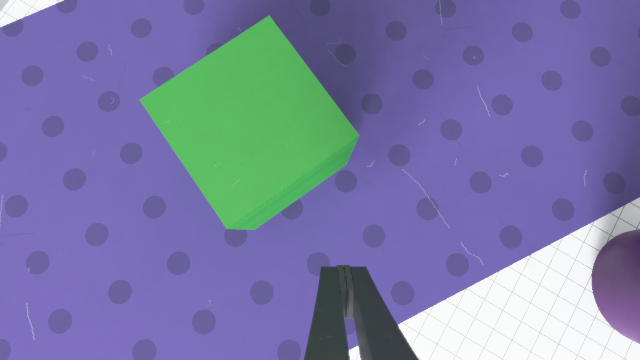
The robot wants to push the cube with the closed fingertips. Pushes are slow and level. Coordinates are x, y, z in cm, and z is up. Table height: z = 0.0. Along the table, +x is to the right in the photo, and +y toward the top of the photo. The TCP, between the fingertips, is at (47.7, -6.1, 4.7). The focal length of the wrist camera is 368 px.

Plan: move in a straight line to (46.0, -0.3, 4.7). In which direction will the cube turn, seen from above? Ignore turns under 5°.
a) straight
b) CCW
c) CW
b

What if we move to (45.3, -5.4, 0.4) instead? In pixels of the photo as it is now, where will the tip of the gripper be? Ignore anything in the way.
(288, 253)

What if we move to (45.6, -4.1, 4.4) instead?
(290, 225)
